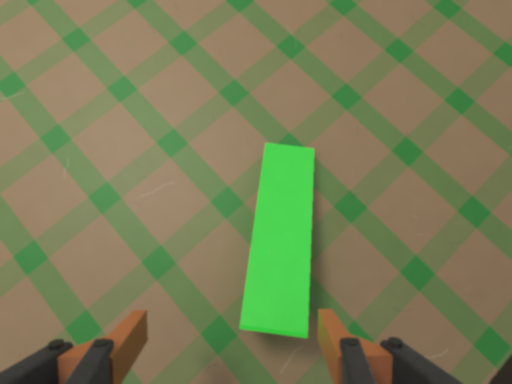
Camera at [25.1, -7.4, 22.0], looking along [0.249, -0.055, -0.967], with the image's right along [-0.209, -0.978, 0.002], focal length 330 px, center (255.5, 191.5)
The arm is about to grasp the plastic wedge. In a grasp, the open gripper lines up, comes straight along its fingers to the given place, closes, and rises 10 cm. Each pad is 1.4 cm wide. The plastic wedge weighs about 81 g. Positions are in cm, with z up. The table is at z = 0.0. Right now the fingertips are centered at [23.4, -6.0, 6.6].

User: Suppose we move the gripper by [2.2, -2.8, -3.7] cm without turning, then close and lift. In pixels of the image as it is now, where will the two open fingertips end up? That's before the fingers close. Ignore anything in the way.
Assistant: [212, 265] and [343, 264]

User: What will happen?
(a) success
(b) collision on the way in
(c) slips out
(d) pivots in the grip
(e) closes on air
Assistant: a

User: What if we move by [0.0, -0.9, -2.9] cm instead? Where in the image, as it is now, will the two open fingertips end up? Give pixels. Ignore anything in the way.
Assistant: [181, 314] and [324, 313]
